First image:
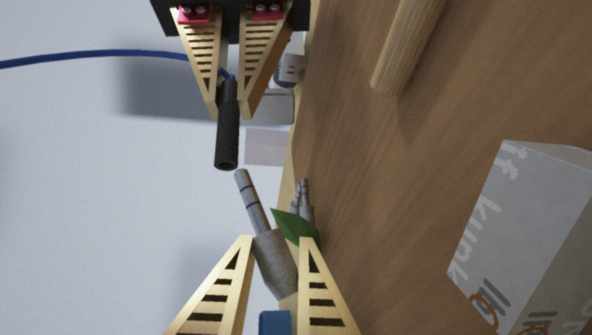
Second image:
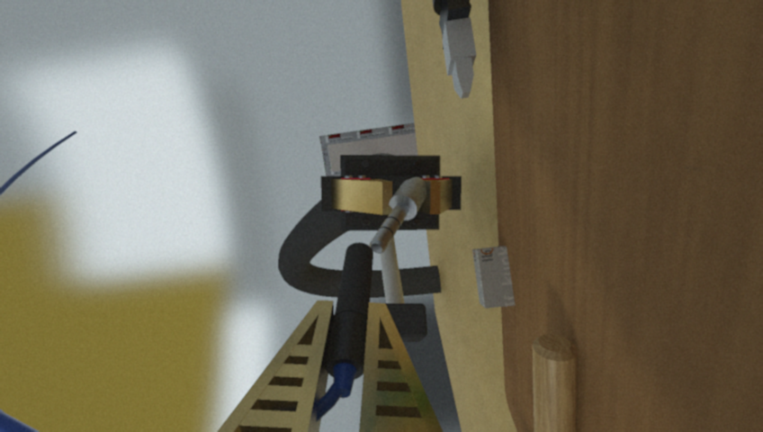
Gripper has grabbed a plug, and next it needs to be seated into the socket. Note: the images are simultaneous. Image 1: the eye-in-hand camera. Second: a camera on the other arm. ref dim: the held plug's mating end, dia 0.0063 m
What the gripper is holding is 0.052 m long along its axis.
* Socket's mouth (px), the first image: (226,165)
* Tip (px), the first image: (240,171)
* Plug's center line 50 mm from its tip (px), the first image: (286,289)
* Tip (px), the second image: (376,248)
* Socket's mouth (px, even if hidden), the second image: (359,253)
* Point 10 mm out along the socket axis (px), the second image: (361,236)
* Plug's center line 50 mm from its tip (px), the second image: (416,186)
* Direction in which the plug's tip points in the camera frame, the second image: [-0.37, 0.52, -0.77]
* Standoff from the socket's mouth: 0.003 m
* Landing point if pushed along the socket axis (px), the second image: (376,253)
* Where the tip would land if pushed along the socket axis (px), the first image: (240,165)

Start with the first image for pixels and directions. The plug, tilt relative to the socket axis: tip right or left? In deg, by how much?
Left, 20°

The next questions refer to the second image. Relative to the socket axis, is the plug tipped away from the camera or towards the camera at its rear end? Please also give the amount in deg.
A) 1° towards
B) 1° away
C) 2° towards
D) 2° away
C

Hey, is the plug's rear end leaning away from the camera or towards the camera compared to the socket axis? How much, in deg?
Towards, 2°
